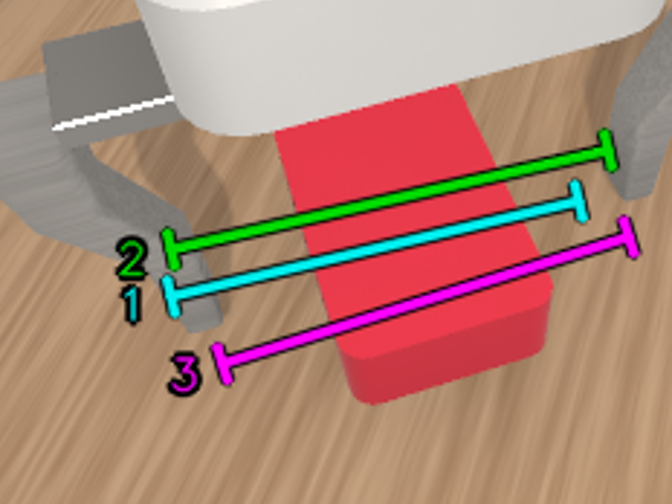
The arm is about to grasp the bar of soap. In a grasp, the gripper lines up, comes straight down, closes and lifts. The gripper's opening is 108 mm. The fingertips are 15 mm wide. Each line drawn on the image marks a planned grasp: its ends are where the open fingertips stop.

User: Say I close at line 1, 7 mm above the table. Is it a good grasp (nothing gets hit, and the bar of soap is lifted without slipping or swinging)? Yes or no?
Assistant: Yes
